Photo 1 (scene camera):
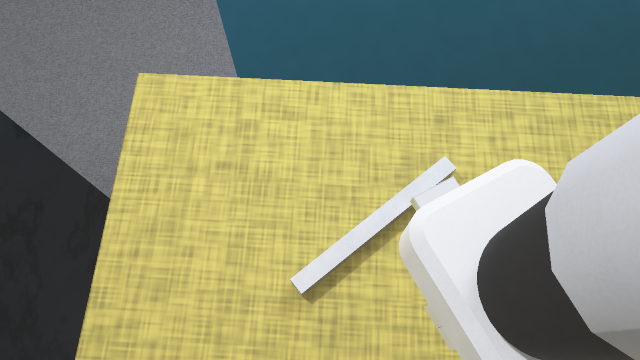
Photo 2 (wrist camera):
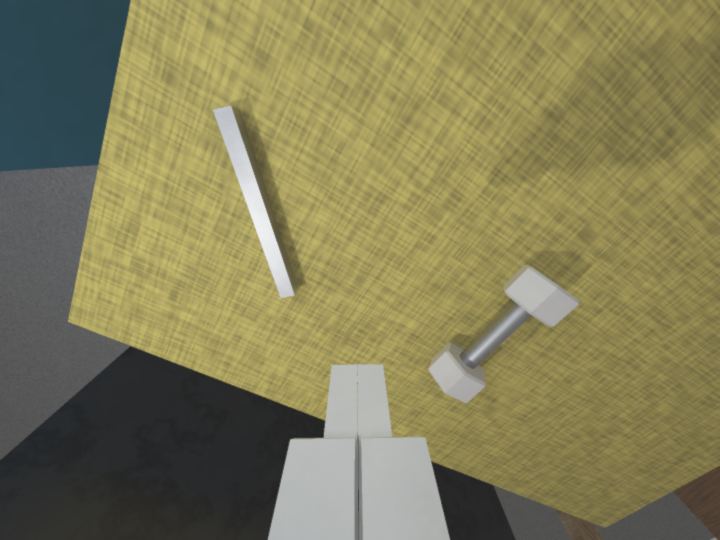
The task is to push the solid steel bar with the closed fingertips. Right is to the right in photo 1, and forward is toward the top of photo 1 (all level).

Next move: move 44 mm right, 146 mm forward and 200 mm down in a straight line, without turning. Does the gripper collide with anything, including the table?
Yes
